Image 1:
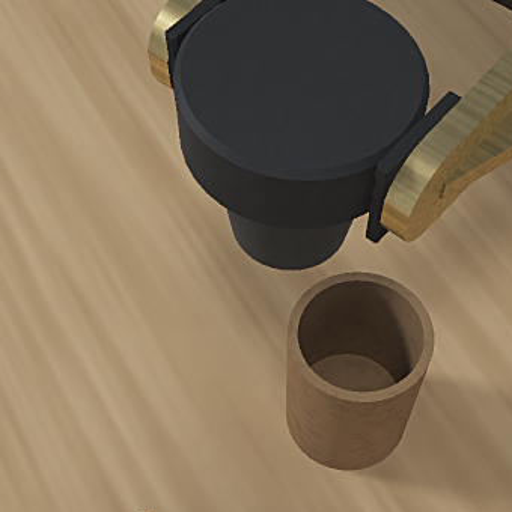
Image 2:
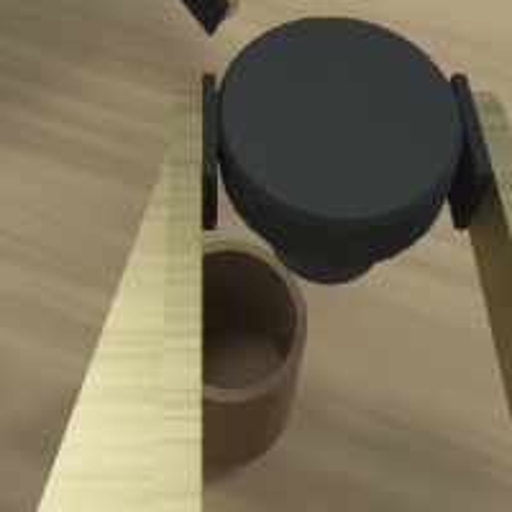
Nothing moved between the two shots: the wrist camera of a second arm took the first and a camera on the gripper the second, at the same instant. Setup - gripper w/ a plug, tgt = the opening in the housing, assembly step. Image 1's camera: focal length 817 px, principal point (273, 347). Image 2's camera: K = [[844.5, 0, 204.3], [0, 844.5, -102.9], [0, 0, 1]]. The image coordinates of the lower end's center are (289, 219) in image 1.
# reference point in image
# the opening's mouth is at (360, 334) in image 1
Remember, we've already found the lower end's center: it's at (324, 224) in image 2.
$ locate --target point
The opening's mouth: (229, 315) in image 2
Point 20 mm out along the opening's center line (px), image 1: (370, 282)
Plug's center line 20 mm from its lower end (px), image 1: (296, 145)
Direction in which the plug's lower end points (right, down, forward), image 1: [-0.03, 0.43, 0.90]
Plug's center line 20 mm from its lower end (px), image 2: (331, 163)
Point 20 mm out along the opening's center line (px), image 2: (232, 270)
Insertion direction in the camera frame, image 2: [0.00, 0.73, 0.68]
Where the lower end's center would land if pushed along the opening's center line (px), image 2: (310, 294)
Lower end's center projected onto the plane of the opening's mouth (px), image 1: (288, 304)
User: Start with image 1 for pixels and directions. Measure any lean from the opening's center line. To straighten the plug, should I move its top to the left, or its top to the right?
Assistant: Top to the left
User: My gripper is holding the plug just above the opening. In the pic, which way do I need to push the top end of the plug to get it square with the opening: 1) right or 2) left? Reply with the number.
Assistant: 2
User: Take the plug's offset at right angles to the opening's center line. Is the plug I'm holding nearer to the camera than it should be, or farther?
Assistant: It's farther than it should be.
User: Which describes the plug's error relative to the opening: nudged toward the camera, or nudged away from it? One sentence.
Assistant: It's nudged away from the camera.
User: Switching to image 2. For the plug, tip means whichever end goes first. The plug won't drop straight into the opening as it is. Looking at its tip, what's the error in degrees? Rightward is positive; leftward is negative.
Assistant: +3°
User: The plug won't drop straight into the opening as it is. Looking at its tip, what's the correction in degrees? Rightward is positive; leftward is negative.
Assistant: -3°
